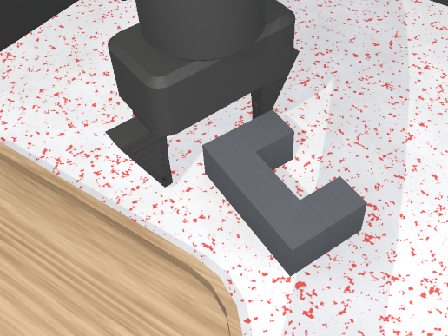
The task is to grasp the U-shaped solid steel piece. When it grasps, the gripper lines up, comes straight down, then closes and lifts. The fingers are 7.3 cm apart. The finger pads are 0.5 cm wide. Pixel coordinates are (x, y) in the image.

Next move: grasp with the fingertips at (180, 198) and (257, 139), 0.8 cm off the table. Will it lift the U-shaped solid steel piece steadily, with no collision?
No
